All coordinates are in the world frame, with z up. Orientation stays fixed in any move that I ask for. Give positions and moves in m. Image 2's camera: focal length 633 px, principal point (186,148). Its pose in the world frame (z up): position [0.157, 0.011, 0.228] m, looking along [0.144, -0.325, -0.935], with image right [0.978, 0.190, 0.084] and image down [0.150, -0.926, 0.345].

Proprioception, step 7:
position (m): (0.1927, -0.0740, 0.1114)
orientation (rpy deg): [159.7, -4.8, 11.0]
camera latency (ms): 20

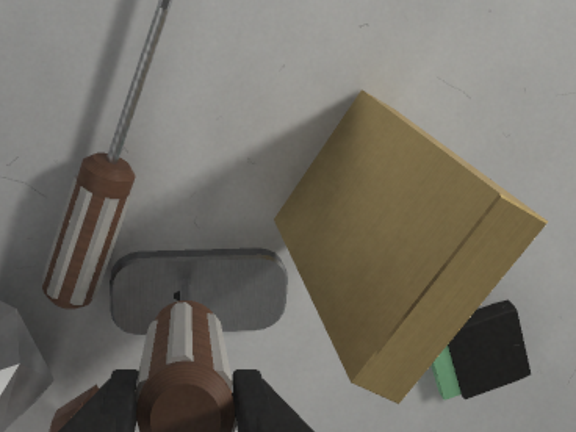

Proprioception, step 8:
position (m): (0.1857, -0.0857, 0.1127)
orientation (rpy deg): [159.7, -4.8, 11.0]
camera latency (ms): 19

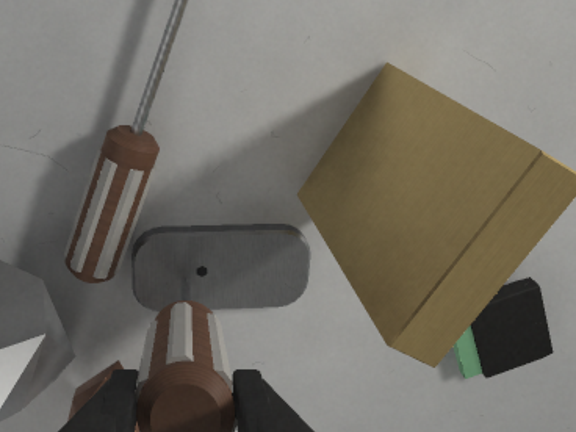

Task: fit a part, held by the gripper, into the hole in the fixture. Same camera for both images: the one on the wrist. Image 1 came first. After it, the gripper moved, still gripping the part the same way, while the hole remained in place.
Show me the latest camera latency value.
19 ms
